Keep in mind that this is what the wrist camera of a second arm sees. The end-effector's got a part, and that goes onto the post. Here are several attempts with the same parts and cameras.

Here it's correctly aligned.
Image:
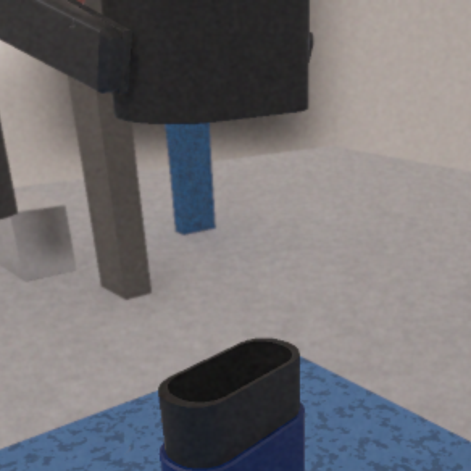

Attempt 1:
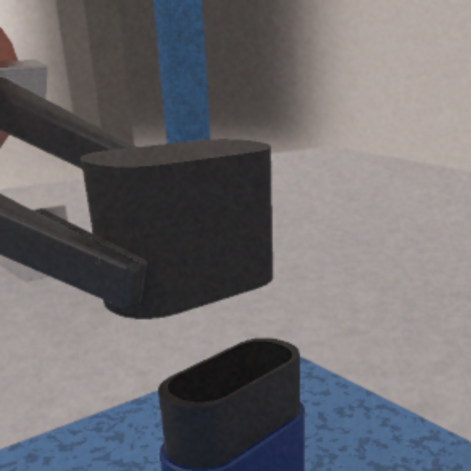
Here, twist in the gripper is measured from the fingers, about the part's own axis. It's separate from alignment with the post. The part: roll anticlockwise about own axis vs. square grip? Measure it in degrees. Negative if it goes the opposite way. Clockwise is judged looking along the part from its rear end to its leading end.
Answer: -23

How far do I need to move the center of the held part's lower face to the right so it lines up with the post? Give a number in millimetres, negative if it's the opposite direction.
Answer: 8.4
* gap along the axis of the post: 18.0 mm

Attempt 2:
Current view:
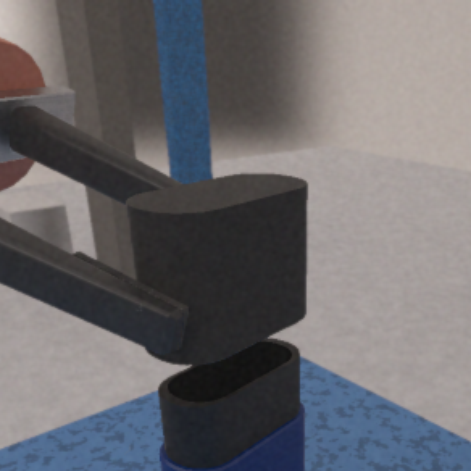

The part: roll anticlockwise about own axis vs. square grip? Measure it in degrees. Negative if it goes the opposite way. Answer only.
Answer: -15

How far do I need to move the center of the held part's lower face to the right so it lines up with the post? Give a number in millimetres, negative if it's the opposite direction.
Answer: 0.1
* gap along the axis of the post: 11.3 mm

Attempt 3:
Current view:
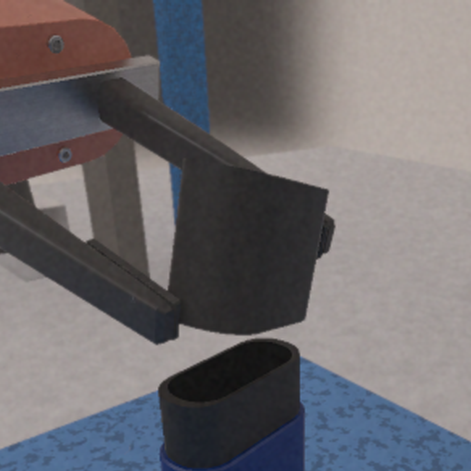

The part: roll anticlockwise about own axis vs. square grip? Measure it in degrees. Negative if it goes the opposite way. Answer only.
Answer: 15

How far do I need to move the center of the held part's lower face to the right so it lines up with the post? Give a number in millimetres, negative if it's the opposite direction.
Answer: -2.6
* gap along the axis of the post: 14.9 mm

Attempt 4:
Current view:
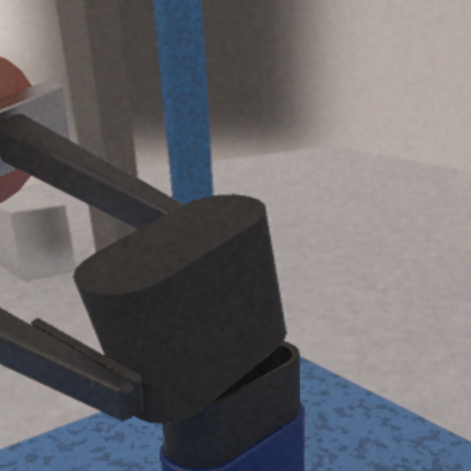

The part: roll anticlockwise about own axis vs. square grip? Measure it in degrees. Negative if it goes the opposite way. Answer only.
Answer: -8

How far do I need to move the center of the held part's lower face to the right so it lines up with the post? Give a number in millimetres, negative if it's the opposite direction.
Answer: 5.6
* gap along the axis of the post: 5.1 mm

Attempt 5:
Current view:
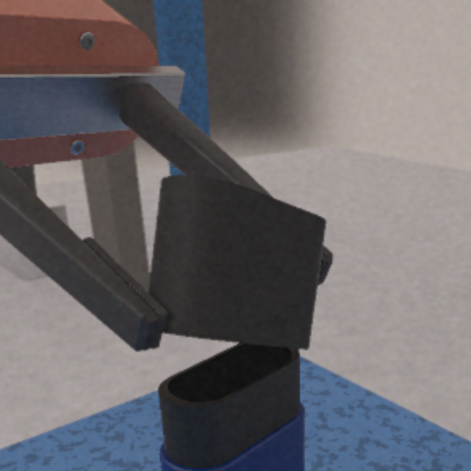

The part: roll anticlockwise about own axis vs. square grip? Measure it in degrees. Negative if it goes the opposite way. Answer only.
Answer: 2

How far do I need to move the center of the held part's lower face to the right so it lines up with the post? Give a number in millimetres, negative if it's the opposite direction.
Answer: -0.2
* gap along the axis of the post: 9.6 mm

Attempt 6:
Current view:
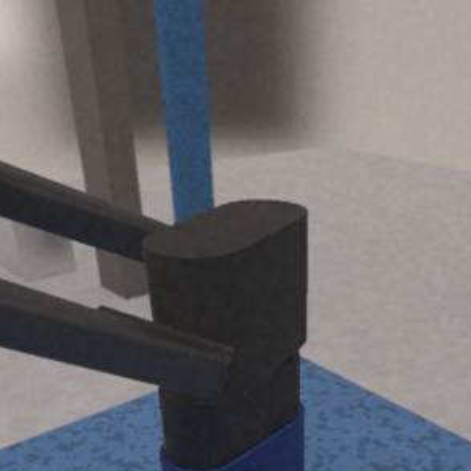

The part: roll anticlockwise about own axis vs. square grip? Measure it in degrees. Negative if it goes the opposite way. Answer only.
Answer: -22

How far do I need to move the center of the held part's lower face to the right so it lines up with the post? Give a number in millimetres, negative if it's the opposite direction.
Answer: -1.7
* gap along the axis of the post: 5.3 mm

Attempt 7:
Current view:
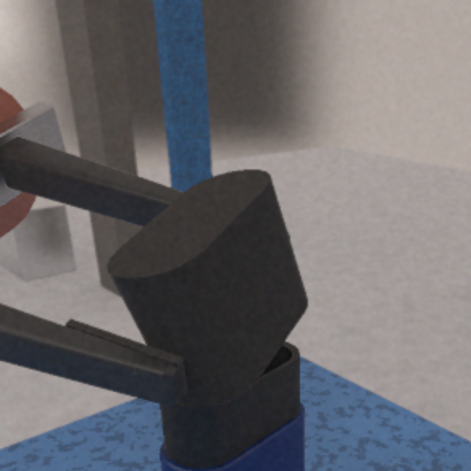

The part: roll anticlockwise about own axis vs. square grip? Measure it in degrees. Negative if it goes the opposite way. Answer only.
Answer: 0

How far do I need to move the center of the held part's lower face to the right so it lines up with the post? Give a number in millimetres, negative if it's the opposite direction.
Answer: -2.9
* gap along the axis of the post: 9.6 mm
